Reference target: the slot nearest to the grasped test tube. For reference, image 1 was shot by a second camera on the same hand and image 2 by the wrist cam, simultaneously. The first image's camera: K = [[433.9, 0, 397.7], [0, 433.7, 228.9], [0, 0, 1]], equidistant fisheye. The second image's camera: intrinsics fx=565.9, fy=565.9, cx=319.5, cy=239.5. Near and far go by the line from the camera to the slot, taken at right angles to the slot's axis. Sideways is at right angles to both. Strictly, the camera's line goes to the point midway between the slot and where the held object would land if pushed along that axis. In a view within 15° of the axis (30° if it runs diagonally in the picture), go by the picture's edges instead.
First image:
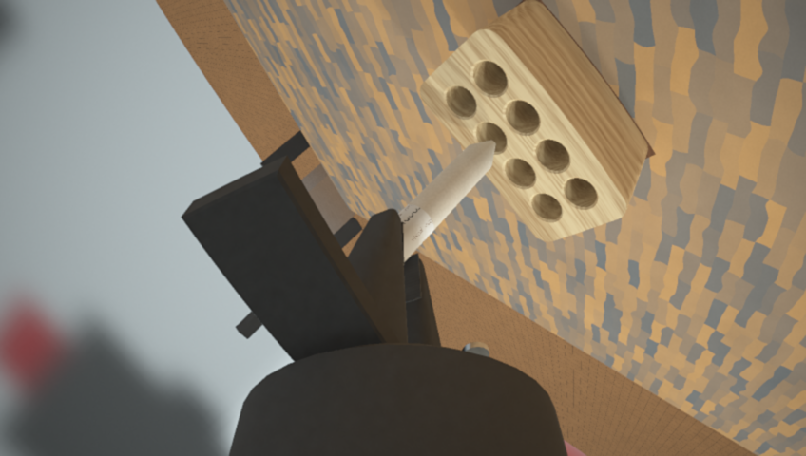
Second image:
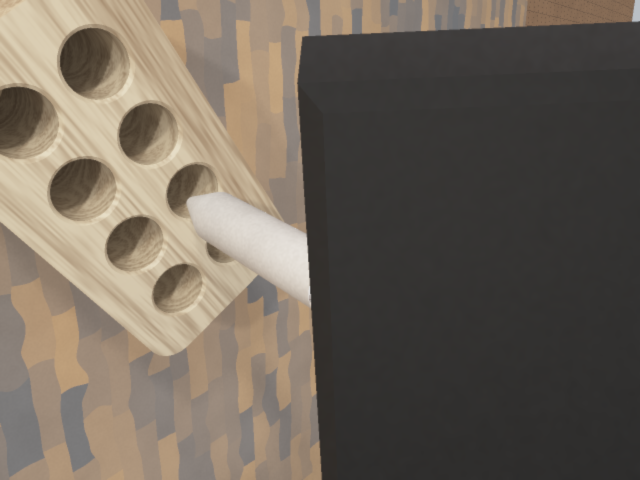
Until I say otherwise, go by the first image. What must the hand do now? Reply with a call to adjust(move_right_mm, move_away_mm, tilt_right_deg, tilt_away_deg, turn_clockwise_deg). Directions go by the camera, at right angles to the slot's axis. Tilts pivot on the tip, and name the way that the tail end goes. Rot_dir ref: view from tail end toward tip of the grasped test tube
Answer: adjust(-2.2, 2.9, 1, -2, 0)
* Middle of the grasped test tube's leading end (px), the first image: x=492, y=143
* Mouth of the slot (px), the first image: x=490, y=138
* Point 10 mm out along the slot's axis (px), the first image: x=479, y=149
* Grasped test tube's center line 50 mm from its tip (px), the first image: x=424, y=213
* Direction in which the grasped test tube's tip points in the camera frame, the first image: [0.61, -0.62, 0.49]
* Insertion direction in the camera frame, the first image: [0.59, -0.62, 0.51]
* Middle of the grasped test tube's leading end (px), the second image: x=191, y=202
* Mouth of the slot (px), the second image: x=195, y=192
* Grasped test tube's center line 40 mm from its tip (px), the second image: x=289, y=258
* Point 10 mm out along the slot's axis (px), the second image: x=214, y=204
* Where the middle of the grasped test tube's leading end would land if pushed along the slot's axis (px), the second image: x=182, y=196
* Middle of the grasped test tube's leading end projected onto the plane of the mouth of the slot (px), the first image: x=497, y=138
